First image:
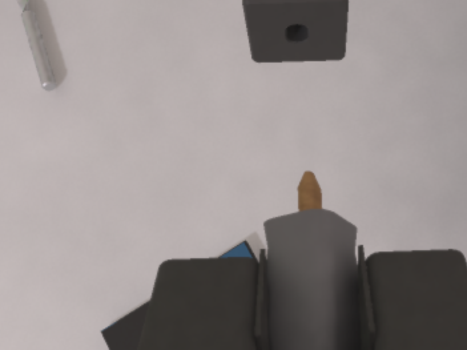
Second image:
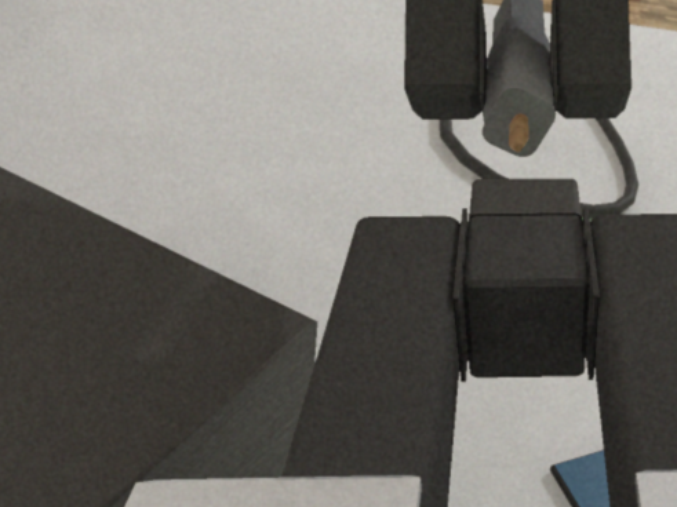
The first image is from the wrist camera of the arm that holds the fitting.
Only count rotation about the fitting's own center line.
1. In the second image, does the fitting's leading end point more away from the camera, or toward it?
toward
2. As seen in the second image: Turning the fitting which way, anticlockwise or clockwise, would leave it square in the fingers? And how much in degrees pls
anticlockwise, 29 degrees
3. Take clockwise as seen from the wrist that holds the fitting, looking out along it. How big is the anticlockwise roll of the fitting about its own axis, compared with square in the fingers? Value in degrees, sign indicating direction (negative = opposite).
29
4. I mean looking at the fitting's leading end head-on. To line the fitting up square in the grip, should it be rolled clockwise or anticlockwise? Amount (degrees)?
anticlockwise, 29 degrees
